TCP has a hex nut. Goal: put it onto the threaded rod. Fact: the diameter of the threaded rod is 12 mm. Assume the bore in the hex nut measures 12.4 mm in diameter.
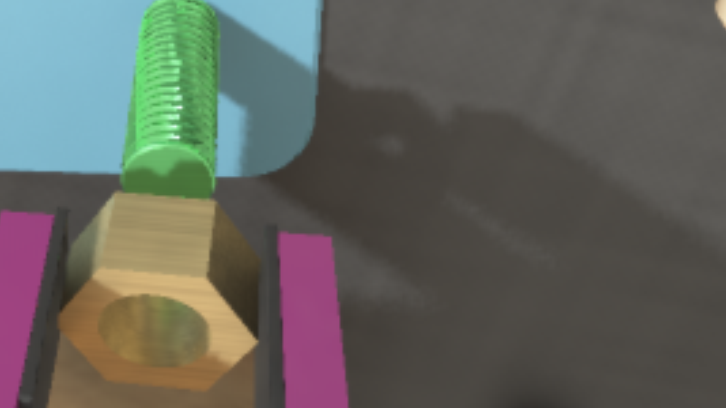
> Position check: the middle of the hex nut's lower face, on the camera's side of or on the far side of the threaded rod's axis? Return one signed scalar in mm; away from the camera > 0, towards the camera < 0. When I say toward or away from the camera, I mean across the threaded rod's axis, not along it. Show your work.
Leading end at (167, 252), threaded rod at (167, 182)
Gap along the axis ≈ 10.2 mm
Pushed straight on, it lands at (171, 189)
Its miss has a component of 6.3 px away from the camera
Scale that way ≈ 6.36 px/mm
Offset = 6.3 / 6.36 = 1.0 mm
=> 1.0
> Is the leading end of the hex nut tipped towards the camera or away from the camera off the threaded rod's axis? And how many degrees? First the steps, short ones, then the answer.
Leading end at (167, 252)
10 mm back along its center line: (154, 330)
If it were straight, that would be at (161, 323)
The difference has a component of 8.4 px away from the camera
At about 6.83 px/mm, that's 8.4 / 6.83 = 1.2 mm
Its tail end leans asin(1.2 / 10) = 7° that way, so its leading end points towards the camera
=> towards, 7 degrees
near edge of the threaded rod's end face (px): (170, 145)
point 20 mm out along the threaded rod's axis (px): (157, 314)
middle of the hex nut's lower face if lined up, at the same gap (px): (162, 245)
